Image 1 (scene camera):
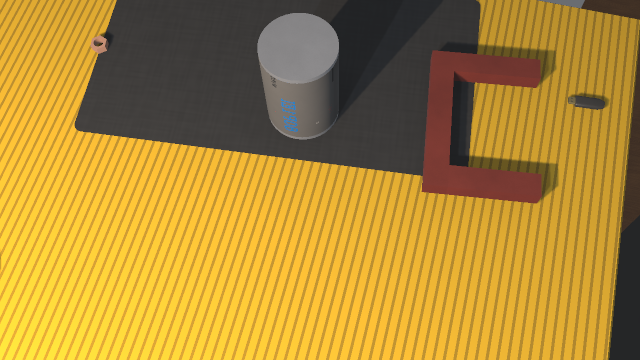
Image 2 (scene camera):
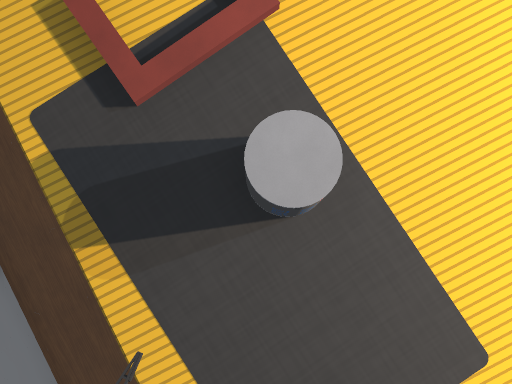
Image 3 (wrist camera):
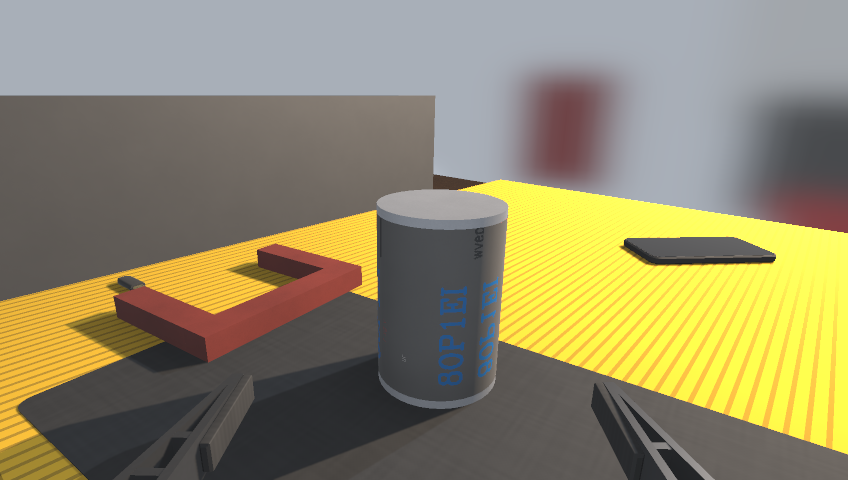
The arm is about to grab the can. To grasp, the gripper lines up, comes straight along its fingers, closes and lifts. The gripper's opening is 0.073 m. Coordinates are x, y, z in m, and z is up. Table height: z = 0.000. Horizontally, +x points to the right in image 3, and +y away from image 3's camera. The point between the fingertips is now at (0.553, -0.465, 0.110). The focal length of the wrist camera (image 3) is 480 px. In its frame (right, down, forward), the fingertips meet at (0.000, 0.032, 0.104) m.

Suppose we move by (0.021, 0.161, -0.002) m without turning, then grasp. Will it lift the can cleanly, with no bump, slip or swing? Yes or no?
No

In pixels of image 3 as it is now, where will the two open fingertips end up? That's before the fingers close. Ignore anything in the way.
(394, 211) and (530, 214)

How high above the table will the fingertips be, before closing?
0.108 m

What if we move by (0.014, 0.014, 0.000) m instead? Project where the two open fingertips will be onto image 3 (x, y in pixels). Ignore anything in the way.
(331, 352) and (630, 358)

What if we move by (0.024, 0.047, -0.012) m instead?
(382, 331) and (611, 336)
